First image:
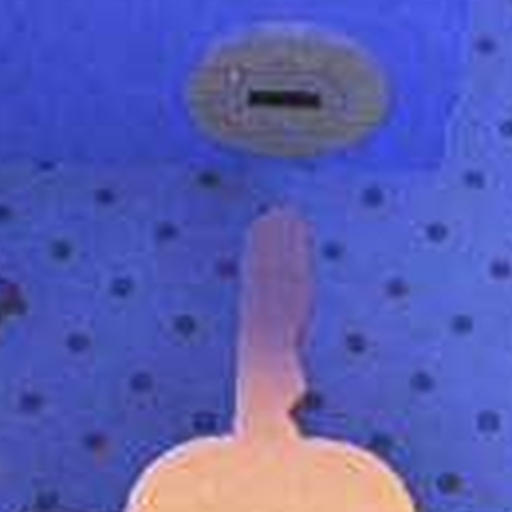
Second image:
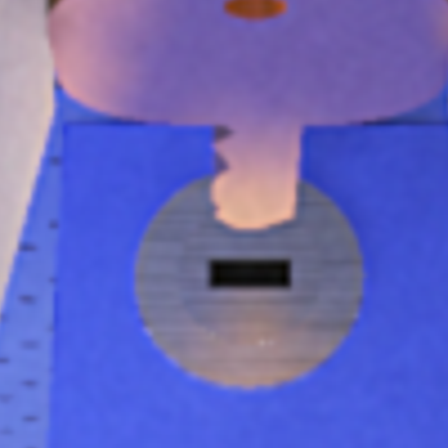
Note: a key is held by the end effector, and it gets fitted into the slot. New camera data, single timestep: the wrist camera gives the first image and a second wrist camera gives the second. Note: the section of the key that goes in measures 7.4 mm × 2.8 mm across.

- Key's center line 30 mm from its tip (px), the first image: (272, 478)
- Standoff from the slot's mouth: 14 mm
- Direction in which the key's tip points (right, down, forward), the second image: [-0.01, 0.39, 0.92]
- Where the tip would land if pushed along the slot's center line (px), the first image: (284, 104)
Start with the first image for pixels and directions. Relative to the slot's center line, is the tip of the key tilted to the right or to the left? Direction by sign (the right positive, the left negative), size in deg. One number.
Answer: 1
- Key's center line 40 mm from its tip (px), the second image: (253, 29)
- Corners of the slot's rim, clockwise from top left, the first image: (248, 89), (322, 91), (320, 108), (248, 106)
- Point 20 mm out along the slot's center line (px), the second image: (248, 195)
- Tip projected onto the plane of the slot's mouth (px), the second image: (249, 264)
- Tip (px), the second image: (249, 212)
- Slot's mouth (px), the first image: (284, 99)
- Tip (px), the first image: (281, 214)
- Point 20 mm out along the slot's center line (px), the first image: (280, 264)
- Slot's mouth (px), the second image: (249, 274)
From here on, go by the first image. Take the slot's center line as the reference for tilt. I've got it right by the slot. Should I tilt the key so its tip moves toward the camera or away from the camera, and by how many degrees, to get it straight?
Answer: Tip toward the camera, 3°
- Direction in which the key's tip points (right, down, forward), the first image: [0.04, -0.89, 0.46]
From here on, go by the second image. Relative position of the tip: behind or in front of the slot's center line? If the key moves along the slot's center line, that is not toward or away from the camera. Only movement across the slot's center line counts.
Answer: Behind
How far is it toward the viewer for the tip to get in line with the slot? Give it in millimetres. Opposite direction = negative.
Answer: 1
